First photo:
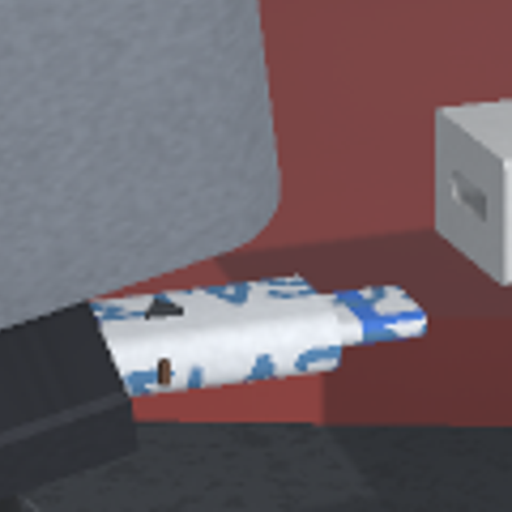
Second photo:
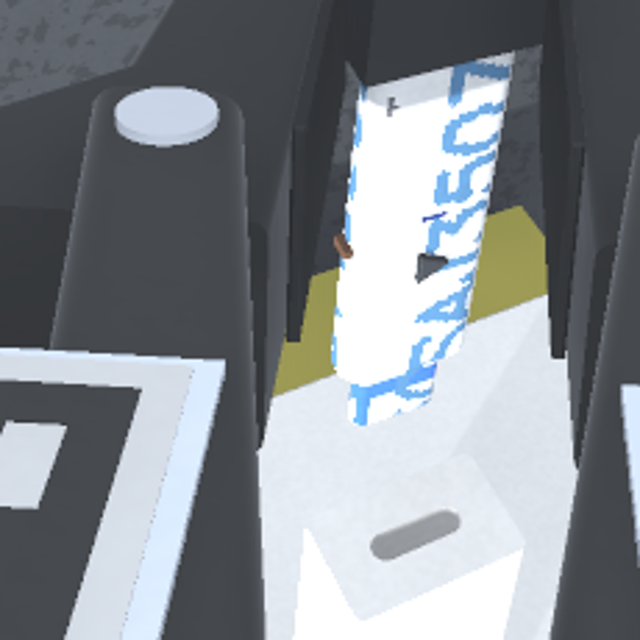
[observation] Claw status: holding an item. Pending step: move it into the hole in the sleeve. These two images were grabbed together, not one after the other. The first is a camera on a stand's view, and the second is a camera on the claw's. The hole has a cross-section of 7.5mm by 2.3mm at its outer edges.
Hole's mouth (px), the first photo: (469, 196)
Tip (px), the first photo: (410, 310)
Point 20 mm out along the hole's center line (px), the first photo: (201, 229)
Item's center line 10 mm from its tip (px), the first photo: (277, 327)
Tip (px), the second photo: (389, 406)
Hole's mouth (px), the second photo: (416, 533)
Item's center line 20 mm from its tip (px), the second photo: (415, 227)
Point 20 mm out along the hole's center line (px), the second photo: (445, 360)
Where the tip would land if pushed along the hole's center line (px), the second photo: (385, 436)
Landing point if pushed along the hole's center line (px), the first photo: (460, 303)
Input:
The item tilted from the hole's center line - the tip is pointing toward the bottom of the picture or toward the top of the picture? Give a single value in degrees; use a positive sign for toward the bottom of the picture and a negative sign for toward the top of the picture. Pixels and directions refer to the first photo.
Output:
0
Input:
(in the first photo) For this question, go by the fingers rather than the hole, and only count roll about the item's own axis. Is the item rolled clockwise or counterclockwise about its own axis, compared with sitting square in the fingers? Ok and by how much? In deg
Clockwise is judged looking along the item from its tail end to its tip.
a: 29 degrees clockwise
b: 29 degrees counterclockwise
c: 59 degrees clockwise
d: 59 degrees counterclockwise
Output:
b
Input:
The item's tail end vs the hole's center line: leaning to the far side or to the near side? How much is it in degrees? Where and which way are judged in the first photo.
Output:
0 degrees
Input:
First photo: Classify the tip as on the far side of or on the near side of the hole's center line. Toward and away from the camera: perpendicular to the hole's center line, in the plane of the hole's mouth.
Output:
Far side
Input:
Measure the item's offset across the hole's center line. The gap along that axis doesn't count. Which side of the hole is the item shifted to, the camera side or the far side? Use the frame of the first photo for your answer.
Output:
The far side, 4.6 mm.
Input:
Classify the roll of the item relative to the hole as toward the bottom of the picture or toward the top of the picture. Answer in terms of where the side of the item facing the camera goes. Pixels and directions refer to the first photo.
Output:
Down
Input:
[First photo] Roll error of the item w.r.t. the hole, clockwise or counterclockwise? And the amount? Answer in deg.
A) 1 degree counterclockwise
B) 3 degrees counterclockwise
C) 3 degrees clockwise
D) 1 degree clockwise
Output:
C
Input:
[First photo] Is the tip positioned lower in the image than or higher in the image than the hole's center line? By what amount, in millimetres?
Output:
Lower, 7.5 mm
